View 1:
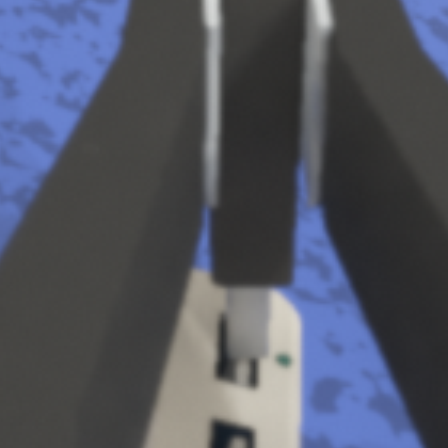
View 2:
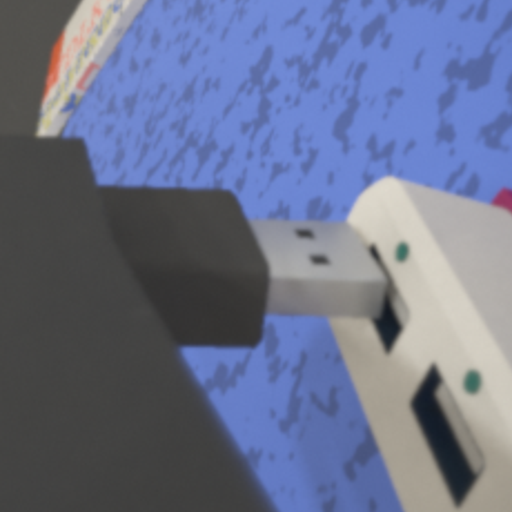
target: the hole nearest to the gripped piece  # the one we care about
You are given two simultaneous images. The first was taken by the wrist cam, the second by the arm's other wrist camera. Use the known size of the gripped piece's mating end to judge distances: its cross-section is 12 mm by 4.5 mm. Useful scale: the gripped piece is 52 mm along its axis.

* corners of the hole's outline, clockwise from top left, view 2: (373, 240), (411, 315), (387, 358), (352, 280)
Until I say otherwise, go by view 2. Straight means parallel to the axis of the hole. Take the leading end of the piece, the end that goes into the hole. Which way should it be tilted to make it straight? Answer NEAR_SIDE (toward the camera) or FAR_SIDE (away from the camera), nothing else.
FAR_SIDE
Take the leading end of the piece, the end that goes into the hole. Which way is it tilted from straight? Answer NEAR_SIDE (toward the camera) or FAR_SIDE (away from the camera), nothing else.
NEAR_SIDE
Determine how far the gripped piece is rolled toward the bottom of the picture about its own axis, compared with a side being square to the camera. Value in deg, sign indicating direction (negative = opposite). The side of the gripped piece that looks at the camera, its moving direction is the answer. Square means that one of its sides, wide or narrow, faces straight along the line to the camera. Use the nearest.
29
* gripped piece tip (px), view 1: (245, 325)
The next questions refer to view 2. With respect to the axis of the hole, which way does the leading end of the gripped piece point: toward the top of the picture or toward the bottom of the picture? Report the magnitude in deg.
14° up
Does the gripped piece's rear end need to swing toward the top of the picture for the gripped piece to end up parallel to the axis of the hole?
yes
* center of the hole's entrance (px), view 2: (380, 296)
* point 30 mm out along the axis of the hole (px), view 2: (89, 216)
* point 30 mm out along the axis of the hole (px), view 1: (316, 133)
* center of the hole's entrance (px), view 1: (238, 349)
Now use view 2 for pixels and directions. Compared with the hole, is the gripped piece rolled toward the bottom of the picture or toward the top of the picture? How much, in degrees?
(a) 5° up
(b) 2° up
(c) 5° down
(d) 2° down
a
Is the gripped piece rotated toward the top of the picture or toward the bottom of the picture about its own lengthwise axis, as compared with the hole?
up
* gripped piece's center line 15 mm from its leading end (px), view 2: (217, 263)
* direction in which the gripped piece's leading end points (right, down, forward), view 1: [0.00, 0.87, 0.50]
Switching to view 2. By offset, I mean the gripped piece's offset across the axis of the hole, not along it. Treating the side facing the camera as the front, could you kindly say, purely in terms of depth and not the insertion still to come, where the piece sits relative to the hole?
Behind it
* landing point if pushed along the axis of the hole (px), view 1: (244, 330)
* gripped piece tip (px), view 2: (365, 268)
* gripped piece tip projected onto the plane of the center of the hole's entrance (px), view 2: (371, 270)
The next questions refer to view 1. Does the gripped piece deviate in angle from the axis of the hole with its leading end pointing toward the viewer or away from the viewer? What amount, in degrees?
5° away
